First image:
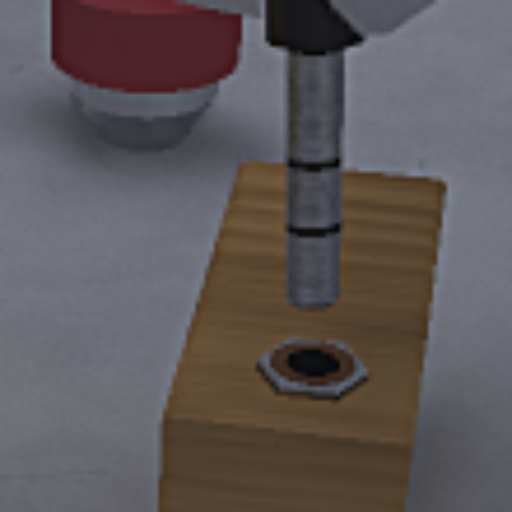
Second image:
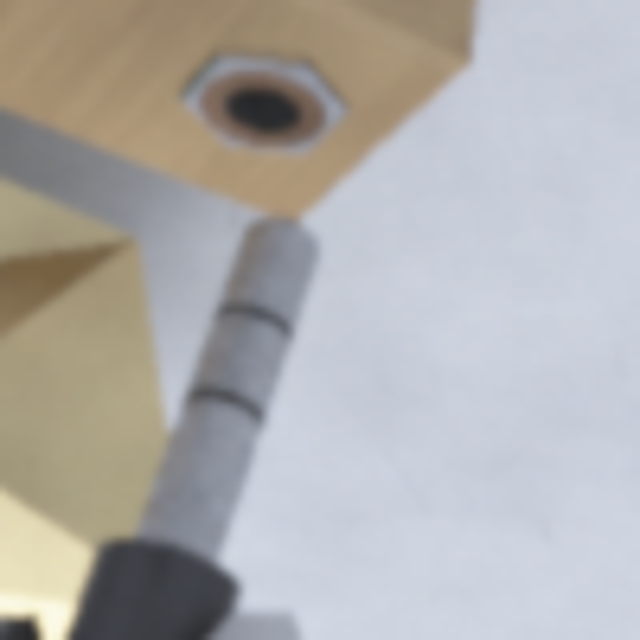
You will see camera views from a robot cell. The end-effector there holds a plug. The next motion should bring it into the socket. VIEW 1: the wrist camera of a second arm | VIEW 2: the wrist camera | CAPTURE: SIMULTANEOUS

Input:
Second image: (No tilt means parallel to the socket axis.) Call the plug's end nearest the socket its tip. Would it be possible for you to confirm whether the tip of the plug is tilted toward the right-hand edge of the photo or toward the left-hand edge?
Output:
It is tilted toward the right-hand edge.
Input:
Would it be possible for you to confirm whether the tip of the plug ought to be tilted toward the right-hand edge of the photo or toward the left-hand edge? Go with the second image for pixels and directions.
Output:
It ought to be tilted toward the left-hand edge.
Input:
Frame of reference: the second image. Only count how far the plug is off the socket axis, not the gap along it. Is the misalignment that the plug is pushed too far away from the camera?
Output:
Yes
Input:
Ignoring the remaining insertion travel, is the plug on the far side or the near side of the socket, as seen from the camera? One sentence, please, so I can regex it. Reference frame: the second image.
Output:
It is on the far side.
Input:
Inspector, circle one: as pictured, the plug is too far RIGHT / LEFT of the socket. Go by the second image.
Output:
Right
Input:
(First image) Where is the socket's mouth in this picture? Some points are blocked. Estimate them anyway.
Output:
[313, 363]
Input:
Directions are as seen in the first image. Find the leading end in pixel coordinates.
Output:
[312, 303]
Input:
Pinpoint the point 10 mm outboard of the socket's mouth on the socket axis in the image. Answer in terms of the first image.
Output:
[320, 288]
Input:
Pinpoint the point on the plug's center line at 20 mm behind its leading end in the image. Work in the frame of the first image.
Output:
[314, 131]
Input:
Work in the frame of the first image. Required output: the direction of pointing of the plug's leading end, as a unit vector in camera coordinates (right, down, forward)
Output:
[0.04, 0.83, 0.56]
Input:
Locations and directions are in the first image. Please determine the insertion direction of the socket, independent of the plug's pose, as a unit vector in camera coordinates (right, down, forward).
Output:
[-0.02, 0.75, 0.66]
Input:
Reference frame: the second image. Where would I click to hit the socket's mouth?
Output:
[263, 110]
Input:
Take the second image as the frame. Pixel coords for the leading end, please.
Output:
[286, 231]
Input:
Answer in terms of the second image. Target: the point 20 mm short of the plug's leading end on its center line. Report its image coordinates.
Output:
[210, 450]
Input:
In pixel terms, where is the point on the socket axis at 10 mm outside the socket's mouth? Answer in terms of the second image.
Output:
[244, 209]
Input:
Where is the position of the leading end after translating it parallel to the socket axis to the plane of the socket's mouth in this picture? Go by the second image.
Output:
[303, 131]
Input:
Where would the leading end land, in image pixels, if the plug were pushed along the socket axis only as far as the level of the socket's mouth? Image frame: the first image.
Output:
[305, 379]
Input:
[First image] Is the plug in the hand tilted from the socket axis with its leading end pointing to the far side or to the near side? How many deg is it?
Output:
7° to the near side
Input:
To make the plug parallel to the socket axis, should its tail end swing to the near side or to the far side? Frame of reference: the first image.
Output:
Near side
